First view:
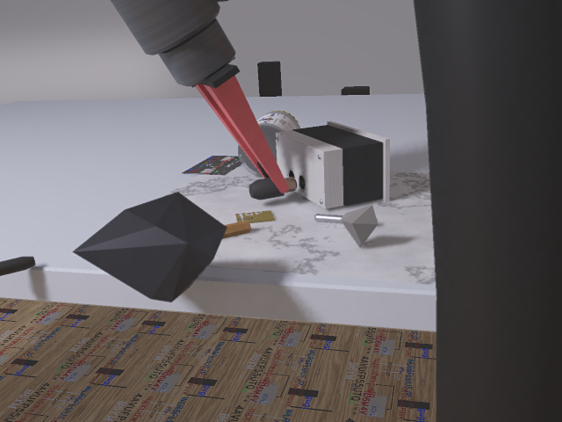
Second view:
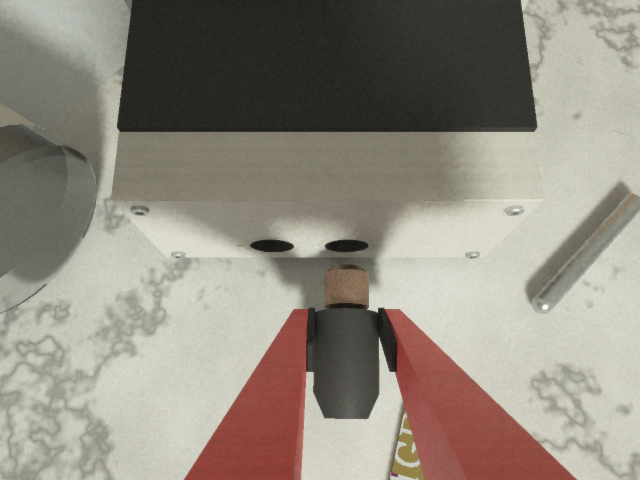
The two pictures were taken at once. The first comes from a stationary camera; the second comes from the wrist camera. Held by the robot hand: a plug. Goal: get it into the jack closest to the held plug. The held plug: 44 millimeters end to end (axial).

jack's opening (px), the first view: (301, 182)
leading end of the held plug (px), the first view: (295, 183)
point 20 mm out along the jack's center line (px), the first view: (282, 185)
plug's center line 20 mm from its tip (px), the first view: (275, 187)
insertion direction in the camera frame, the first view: [0.92, -0.17, 0.36]
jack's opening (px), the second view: (346, 246)
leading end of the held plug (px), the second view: (346, 268)
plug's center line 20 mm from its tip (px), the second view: (346, 334)
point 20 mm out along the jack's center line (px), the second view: (347, 310)
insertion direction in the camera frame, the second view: [0.00, -0.95, 0.30]
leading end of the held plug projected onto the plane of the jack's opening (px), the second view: (346, 246)
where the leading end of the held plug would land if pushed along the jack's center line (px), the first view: (301, 182)

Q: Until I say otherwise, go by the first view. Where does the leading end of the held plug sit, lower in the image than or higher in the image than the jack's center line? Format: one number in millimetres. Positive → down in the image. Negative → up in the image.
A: 0.1

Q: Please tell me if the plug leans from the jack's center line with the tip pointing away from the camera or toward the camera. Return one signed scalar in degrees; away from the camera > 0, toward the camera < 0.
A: -1

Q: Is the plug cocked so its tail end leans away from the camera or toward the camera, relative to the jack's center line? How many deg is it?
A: 1° away
